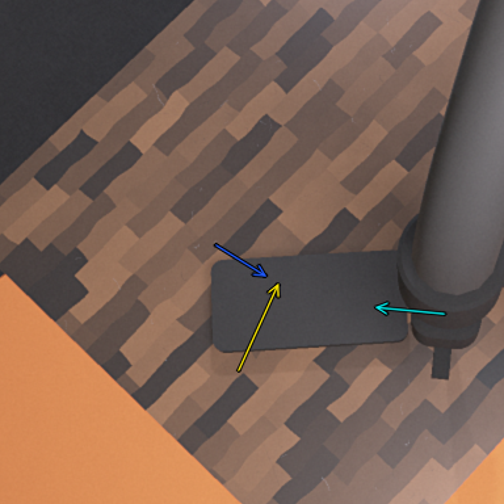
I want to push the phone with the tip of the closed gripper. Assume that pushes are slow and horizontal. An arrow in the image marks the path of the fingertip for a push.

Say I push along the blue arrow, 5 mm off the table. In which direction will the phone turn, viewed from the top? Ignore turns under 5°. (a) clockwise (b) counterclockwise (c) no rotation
b
